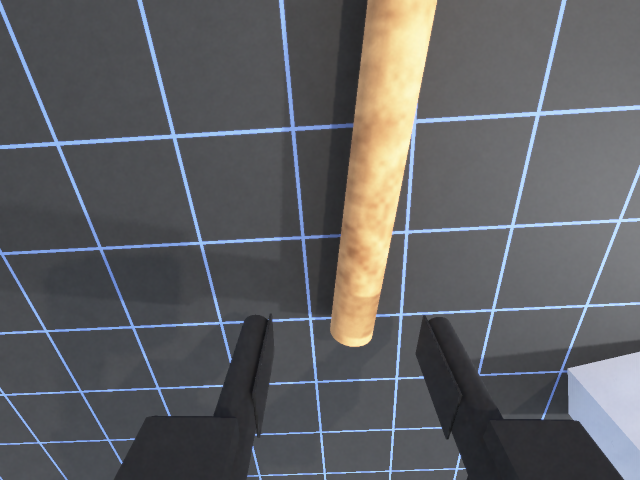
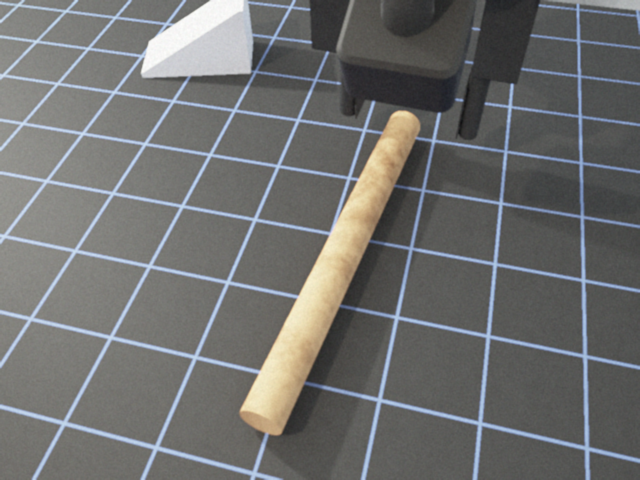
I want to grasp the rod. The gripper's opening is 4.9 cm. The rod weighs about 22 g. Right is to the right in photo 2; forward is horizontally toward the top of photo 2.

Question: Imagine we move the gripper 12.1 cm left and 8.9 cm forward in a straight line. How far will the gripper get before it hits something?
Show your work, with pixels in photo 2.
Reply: Path of the gripper's tip: (408, 118) to (189, 24)
Height above the table: 2.1 cm to 2.1 cm
After 8.8 cm, a finger hits the wedge at (222, 21).
Answer: About 8.8 cm
